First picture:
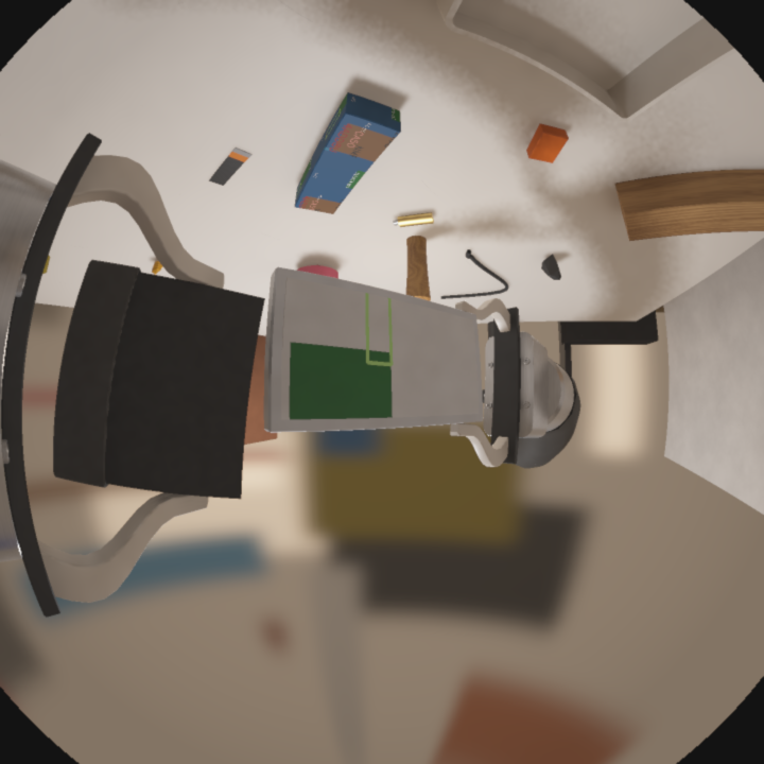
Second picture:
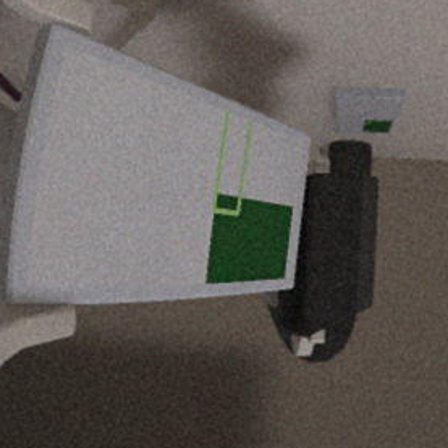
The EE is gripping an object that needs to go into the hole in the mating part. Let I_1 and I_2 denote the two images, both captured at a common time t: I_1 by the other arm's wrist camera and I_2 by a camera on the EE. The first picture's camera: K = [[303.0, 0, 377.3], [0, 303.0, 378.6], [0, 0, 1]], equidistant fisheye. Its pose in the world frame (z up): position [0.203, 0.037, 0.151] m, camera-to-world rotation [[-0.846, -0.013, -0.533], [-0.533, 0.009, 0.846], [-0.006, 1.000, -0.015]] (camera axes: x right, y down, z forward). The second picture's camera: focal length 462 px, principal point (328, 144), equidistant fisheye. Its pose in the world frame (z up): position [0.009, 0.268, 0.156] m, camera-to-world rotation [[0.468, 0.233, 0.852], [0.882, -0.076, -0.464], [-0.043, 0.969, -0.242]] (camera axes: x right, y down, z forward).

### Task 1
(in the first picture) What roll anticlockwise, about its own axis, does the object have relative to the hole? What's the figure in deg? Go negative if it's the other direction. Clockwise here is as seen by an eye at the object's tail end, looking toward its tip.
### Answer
-1
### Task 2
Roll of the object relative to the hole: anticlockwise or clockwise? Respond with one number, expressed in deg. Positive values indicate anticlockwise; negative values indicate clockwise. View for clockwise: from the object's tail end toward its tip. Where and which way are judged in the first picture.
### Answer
-1
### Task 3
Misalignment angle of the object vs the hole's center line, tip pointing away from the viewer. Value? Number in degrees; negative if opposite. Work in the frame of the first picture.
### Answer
-1
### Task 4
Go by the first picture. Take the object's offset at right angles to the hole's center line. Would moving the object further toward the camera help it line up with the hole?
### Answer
Yes
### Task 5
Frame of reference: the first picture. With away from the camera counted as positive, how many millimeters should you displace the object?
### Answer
-4.8 mm
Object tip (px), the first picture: (267, 346)
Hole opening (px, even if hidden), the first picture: (245, 397)
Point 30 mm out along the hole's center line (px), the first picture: (317, 406)
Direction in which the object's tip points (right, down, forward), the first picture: [-0.84, -0.05, -0.54]
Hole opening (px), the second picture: (295, 256)
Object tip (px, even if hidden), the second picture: (293, 210)
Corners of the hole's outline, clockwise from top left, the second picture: (286, 178), (309, 179), (303, 332), (281, 327)
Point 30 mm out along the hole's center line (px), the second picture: (255, 264)
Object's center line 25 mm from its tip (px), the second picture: (260, 205)
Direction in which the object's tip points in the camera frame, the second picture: [0.46, 0.20, 0.87]
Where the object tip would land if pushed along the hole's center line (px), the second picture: (300, 210)
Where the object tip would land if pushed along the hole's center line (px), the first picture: (253, 343)
